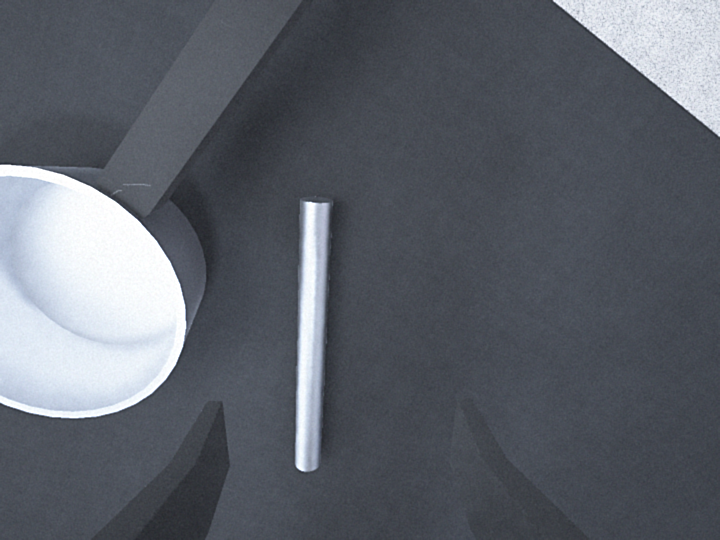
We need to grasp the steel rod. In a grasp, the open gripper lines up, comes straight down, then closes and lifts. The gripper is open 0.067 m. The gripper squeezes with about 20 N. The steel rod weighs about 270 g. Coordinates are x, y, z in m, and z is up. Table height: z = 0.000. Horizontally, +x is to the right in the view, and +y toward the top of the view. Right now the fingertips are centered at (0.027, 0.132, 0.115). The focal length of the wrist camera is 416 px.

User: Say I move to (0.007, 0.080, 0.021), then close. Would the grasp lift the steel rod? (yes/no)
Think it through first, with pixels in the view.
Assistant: Open fingertips: (245, 387) and (368, 386)
Their height above the table: 0.021 m
Way in: clear.
Between the pads: nothing. They close 0.005 m short of it.
Answer: no

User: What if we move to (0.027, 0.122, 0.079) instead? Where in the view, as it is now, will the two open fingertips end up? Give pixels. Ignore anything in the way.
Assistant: (255, 387) and (429, 385)

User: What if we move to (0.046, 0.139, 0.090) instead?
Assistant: (299, 364) and (491, 363)

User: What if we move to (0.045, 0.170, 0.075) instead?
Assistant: (296, 263) and (484, 264)

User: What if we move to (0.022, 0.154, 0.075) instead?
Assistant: (235, 307) and (419, 307)

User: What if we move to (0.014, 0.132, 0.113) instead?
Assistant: (184, 431) and (409, 429)

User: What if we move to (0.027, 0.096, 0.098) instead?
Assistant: (249, 479) and (434, 476)

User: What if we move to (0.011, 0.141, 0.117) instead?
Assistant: (163, 415) and (403, 413)

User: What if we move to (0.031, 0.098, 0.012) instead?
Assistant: (289, 349) and (410, 348)
